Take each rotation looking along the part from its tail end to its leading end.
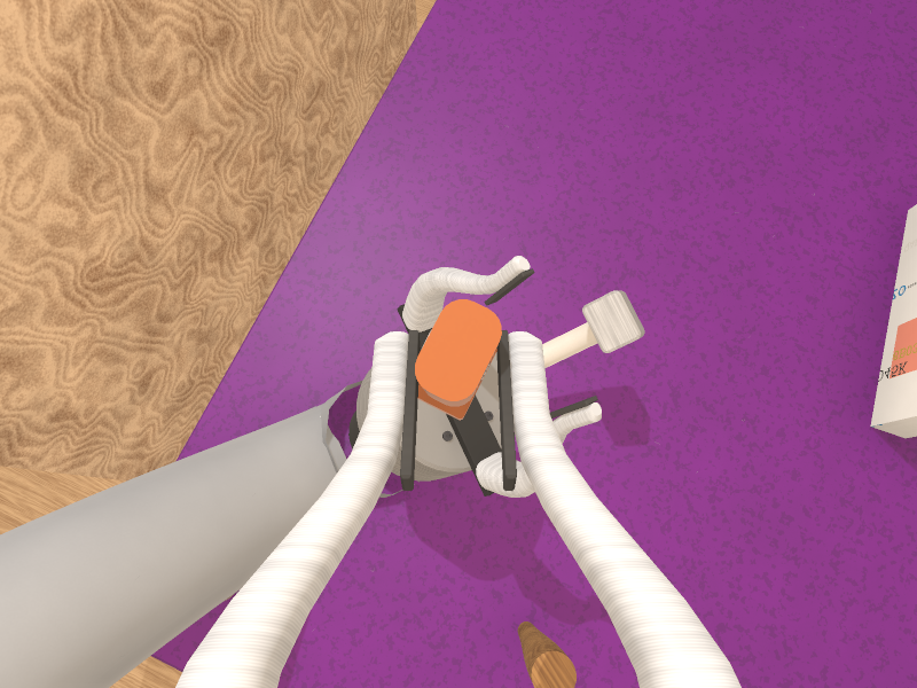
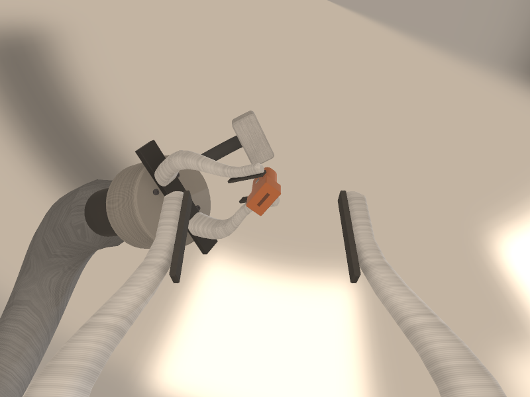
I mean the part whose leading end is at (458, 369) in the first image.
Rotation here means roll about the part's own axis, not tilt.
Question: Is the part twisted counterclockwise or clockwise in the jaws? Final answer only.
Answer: clockwise
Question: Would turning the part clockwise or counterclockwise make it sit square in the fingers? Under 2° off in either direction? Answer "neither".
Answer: counterclockwise
